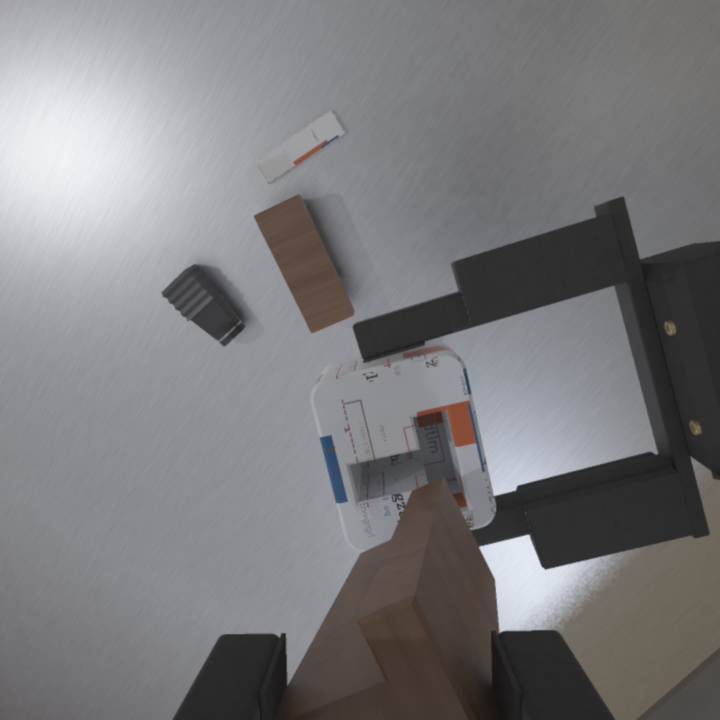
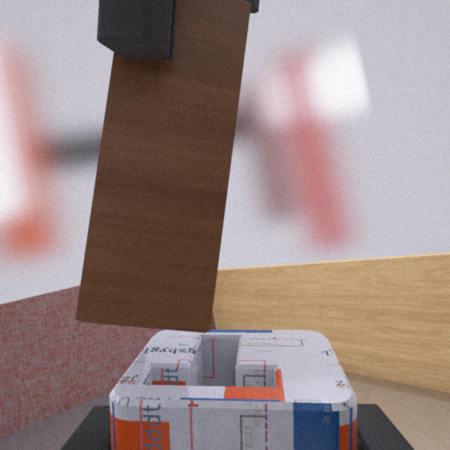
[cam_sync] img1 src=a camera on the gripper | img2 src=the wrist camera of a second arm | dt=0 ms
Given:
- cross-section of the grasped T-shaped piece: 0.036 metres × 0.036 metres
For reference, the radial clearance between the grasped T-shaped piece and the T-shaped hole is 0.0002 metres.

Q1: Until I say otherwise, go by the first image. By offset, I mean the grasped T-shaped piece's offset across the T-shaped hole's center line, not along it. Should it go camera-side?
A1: Yes.

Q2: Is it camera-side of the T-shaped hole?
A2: No.

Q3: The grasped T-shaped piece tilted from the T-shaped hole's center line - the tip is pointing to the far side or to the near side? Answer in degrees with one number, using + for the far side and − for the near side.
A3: 7

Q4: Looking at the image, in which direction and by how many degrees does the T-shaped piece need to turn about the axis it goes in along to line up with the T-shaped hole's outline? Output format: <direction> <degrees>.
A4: clockwise 14

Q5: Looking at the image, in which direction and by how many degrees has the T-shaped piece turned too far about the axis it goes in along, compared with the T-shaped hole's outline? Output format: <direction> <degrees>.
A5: counterclockwise 14
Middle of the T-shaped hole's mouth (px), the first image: [406, 473]
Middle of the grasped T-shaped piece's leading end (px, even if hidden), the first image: [418, 548]
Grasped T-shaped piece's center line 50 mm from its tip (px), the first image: [400, 615]
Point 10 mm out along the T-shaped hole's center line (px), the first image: [407, 482]
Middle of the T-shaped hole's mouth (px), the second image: [214, 356]
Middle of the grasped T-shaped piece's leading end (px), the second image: [146, 315]
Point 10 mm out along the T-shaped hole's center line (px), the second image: [213, 324]
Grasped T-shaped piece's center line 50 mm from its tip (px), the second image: [167, 159]
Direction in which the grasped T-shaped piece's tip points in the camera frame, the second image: [-0.12, 0.99, -0.05]
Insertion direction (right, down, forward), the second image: [0.02, 1.00, 0.07]
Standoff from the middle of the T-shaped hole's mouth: 13 mm
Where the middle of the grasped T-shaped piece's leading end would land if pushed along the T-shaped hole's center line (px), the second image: [147, 353]
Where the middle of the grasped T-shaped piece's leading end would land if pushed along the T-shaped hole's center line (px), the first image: [416, 533]

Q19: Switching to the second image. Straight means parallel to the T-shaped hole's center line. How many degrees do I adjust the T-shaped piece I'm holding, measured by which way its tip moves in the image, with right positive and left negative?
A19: 9°

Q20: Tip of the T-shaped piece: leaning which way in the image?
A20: Left
